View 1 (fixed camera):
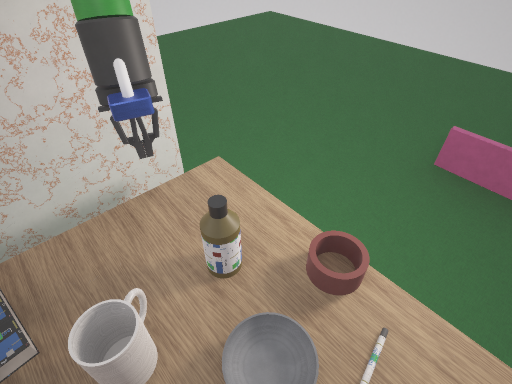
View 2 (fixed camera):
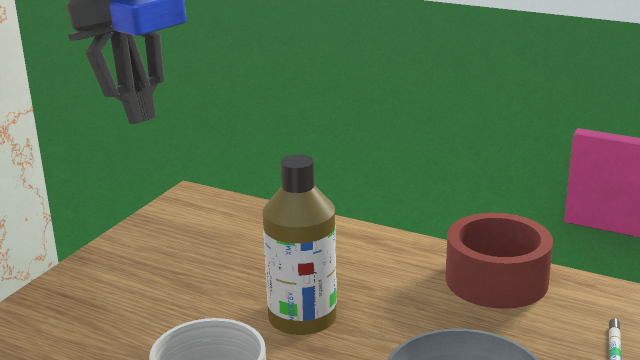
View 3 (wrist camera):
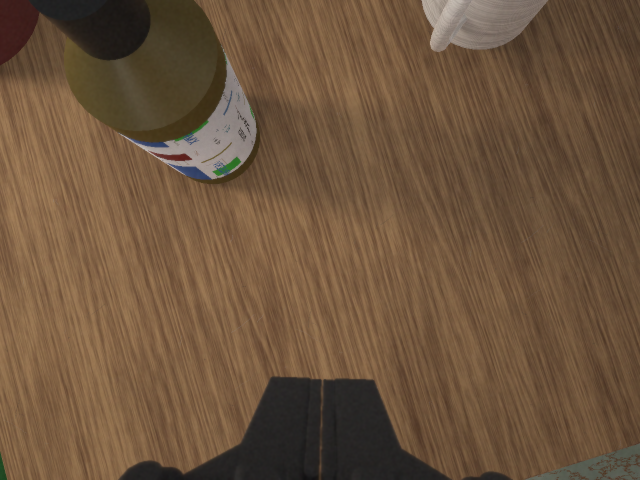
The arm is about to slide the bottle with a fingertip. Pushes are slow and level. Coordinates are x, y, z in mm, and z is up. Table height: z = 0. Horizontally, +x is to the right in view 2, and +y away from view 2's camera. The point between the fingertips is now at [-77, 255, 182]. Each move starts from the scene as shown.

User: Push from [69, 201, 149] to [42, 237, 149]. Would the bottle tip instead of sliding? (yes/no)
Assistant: yes

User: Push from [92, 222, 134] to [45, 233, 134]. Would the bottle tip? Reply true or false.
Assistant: true

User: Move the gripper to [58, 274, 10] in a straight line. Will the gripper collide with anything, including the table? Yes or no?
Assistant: Yes

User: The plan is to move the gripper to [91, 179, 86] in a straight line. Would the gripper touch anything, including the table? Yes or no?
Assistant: Yes

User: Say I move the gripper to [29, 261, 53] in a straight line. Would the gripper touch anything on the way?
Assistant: Yes
